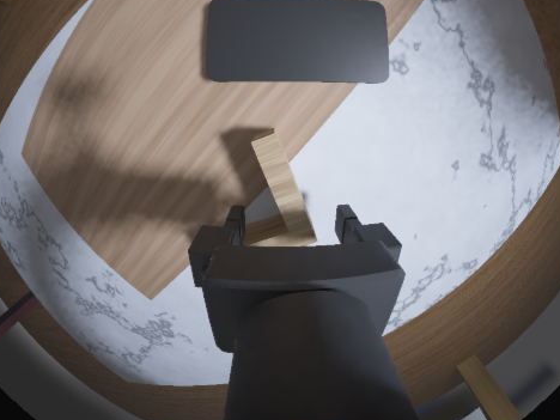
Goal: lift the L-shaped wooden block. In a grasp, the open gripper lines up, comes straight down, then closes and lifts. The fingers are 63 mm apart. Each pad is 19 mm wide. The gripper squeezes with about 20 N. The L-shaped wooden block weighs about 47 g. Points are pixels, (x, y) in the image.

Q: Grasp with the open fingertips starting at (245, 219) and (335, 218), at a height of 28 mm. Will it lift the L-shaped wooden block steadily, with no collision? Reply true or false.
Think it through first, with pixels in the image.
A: Way in: clear.
The fingers overlap it by 6 mm from their tips.
Width at the pads: 25 mm
Once gripped, the pads press on it about 15° from head-on.
Weight: about 47 g
Center of mass: (270, 212), 19 mm horizontally from the middle of where it's gripped
The pads can hold that.
Answer: true
